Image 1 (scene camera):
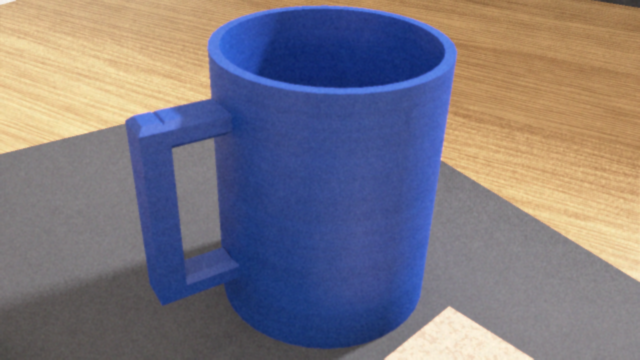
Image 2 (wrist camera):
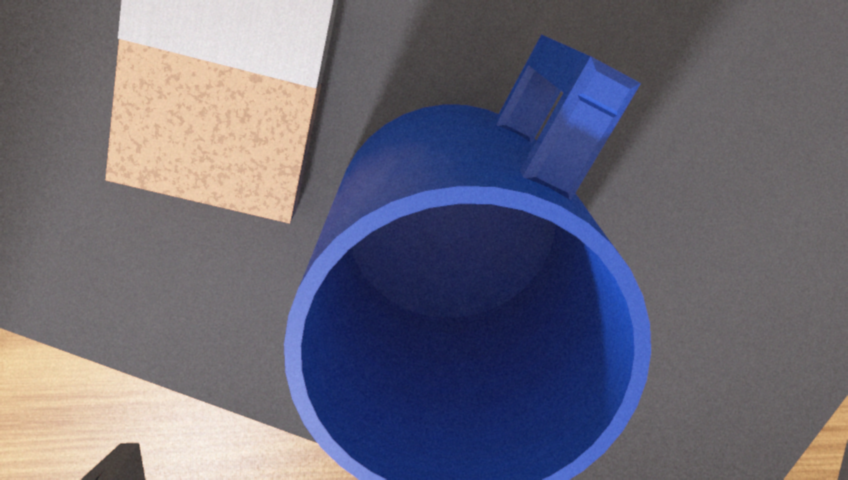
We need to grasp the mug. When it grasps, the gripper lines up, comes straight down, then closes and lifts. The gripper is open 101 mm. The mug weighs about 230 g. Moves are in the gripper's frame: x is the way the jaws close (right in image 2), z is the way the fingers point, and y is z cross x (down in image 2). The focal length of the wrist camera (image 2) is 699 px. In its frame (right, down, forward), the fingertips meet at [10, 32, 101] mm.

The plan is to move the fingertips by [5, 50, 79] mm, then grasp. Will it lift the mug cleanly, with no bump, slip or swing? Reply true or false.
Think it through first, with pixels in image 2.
Open fingertips: [294, 428] and [661, 426]
Their height above the table: 66 mm
Way in: clear.
The fingers overlap it by 31 mm from their tips.
They meet a corner or a slope.
That's too steep for friction to hold.
Answer: false

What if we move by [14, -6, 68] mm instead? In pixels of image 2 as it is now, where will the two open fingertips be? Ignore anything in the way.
[310, 254] and [743, 252]

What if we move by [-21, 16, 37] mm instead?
[120, 412] and [619, 409]

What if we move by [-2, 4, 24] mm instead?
[185, 397] and [749, 394]
